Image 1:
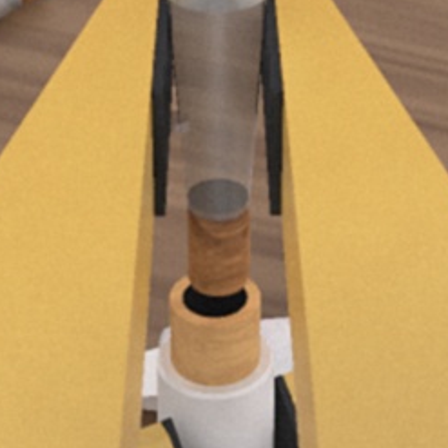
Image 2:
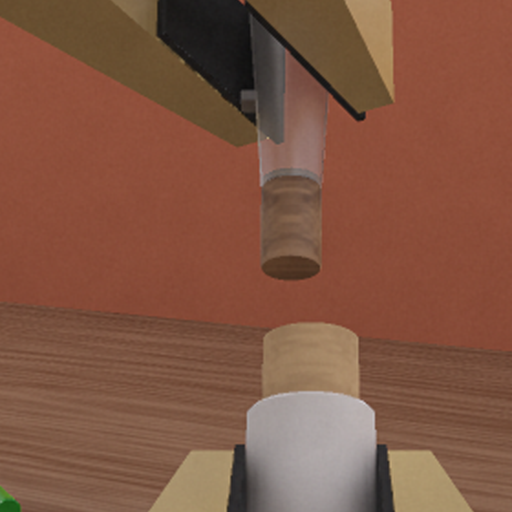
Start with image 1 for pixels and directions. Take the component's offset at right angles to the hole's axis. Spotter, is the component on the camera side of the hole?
Yes
